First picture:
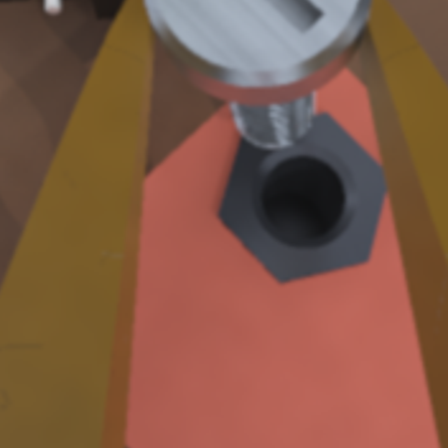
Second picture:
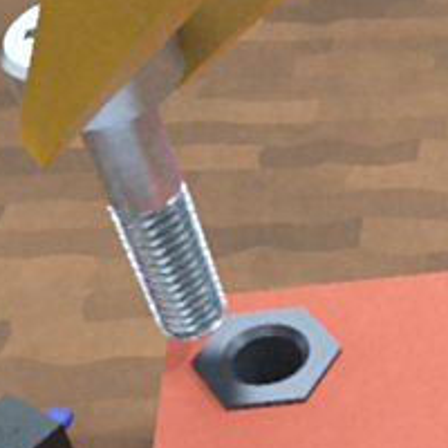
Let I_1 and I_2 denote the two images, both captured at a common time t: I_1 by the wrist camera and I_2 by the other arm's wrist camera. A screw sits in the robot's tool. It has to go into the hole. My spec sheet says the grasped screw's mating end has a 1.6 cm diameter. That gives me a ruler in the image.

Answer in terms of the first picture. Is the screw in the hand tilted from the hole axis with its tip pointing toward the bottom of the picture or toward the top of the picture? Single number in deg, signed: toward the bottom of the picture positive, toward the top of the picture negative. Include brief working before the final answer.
Tip at (273, 108)
50 mm back along its center line: (263, 27)
If it were straight, that would be at (291, 26)
The difference has a component of 1.1 px toward the bottom of the picture
At about 6.34 px/mm, that's 1.1 / 6.34 = 0.2 mm
Its back end leans asin(0.2 / 50) = 0° that way
Answer: 0
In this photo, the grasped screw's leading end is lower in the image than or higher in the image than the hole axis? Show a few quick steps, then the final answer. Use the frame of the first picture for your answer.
Tip at (273, 108), hole at (304, 195)
Gap along the axis ≈ 8.2 mm
Pushed straight in, it lands at (270, 119)
Its miss has a component of 76.0 px toward the top of the picture
Scale that way ≈ 5.02 px/mm
Offset = 76.0 / 5.02 = 15.1 mm
Answer: higher
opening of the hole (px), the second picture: (265, 353)
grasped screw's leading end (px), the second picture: (193, 317)
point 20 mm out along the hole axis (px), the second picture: (251, 287)
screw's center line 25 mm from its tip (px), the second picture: (162, 235)
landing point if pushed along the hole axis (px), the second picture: (200, 343)
